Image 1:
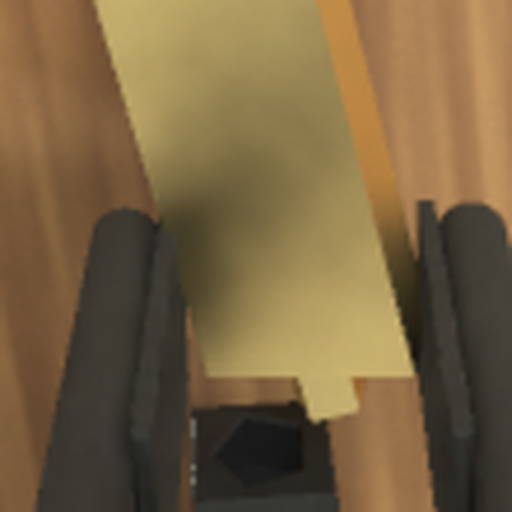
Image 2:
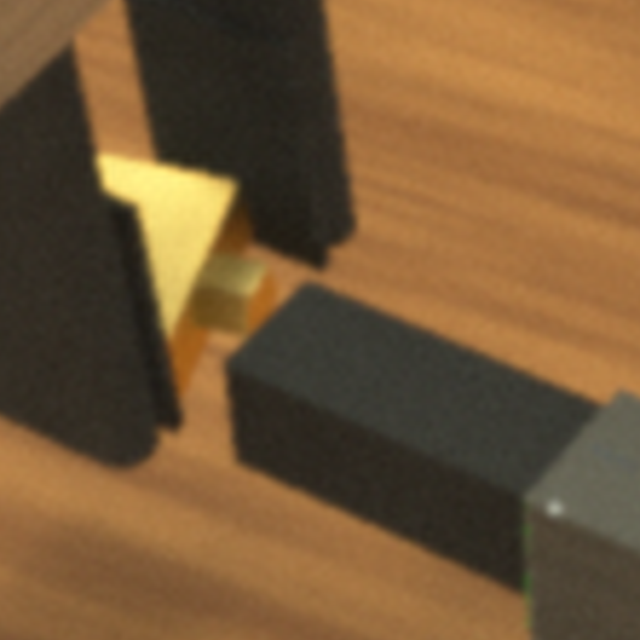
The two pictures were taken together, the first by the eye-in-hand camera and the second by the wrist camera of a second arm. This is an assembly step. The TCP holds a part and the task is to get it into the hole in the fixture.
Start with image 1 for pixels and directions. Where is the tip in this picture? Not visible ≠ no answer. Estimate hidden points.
(332, 394)

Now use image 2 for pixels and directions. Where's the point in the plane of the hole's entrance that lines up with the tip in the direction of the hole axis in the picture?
(311, 324)

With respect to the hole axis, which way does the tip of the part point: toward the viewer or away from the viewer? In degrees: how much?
away, 6°

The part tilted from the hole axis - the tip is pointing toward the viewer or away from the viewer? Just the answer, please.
away

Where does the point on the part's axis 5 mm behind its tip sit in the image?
(210, 292)

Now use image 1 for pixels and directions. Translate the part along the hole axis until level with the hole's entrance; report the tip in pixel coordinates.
(334, 443)

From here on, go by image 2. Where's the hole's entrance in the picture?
(267, 368)

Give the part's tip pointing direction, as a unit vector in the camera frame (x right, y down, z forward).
[0.93, 0.18, -0.31]

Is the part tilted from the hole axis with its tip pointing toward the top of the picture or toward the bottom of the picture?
up

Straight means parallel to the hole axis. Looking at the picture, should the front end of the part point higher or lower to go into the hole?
lower

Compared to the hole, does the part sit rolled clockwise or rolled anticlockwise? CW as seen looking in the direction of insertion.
clockwise

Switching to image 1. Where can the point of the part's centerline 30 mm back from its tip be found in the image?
(248, 89)

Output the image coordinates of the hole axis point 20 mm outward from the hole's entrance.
(253, 249)

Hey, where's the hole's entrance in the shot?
(262, 448)

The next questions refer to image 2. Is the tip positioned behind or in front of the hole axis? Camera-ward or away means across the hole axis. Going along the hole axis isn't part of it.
behind

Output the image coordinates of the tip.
(262, 303)
